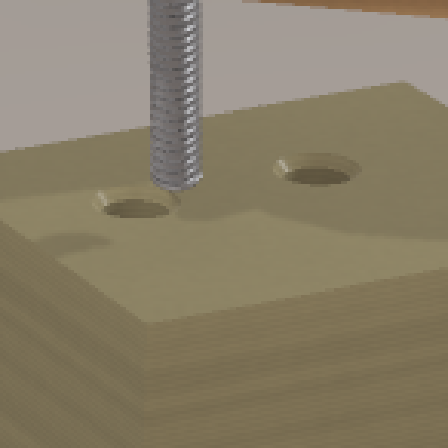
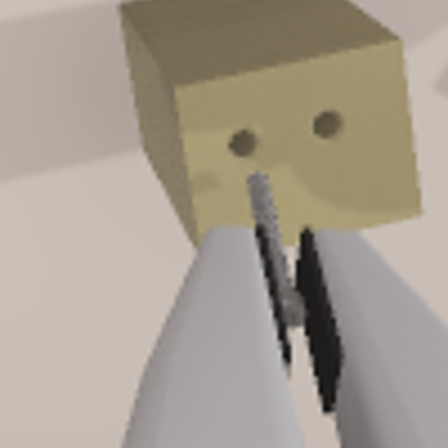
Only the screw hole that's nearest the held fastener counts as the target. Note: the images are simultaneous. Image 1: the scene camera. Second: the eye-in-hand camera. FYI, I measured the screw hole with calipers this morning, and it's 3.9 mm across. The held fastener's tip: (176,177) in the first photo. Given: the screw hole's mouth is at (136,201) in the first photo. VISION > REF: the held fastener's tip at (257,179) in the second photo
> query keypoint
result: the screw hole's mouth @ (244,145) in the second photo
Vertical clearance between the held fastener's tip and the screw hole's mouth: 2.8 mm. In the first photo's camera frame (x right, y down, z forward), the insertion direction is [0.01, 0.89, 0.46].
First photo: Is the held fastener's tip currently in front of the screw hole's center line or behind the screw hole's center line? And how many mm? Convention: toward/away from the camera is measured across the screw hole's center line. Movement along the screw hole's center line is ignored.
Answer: 3.2 mm in front
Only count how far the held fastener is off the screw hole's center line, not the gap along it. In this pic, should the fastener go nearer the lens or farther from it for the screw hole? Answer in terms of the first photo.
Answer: Farther
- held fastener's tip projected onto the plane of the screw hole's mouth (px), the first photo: (174,222)
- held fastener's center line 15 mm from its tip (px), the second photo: (274,258)
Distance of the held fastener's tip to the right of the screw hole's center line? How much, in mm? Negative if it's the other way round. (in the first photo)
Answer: 2.3
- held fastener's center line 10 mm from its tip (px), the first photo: (175,38)
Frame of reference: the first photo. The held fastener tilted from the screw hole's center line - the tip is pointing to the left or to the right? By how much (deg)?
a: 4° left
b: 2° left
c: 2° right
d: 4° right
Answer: c
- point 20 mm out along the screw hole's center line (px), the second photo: (291,209)
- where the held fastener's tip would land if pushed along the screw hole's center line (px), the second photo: (251,170)
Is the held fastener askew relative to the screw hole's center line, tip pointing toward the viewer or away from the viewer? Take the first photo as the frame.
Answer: away
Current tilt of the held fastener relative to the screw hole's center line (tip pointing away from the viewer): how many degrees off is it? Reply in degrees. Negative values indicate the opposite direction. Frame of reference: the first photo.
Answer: 18
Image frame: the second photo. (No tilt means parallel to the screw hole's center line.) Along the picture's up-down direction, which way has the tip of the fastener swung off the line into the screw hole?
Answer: Upward
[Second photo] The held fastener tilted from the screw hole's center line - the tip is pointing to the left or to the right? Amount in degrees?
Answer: 8° right
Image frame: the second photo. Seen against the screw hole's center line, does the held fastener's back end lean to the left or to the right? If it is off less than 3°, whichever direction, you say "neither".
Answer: left
